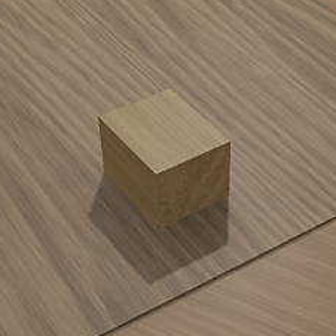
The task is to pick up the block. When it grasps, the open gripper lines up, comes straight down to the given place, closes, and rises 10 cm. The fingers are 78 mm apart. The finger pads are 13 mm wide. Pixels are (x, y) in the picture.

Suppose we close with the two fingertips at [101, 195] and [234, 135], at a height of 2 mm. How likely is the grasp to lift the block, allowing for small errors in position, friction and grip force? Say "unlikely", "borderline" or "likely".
likely
